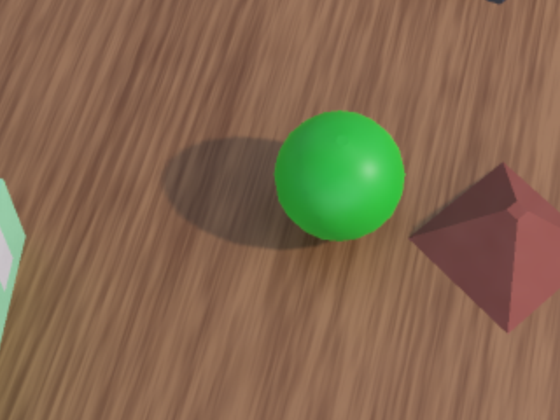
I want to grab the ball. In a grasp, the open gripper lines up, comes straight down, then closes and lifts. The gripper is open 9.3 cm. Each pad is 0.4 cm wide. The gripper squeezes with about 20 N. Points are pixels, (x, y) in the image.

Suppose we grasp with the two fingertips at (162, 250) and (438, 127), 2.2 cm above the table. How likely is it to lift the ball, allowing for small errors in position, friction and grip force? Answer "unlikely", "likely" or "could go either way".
likely
